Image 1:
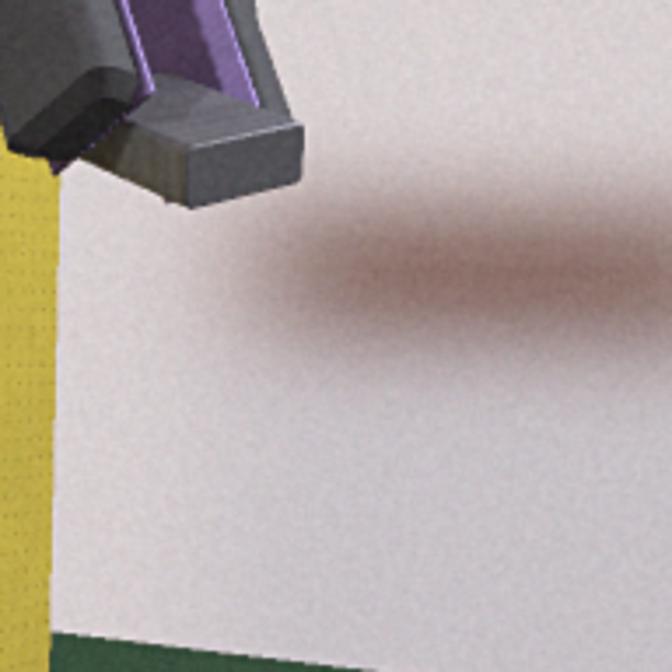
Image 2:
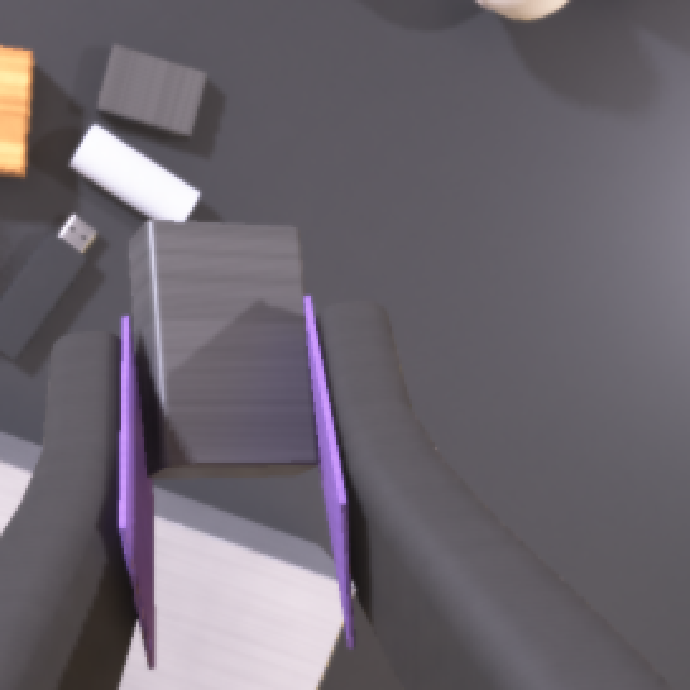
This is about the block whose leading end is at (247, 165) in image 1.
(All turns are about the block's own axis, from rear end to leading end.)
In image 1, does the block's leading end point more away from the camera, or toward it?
toward
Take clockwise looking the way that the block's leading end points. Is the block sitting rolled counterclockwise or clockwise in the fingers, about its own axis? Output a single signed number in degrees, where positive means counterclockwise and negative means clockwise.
-23
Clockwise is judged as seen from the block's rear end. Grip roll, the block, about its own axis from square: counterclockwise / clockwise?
clockwise
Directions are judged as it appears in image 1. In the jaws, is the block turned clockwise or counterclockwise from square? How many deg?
counterclockwise, 23 degrees
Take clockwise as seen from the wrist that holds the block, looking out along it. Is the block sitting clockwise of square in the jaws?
yes
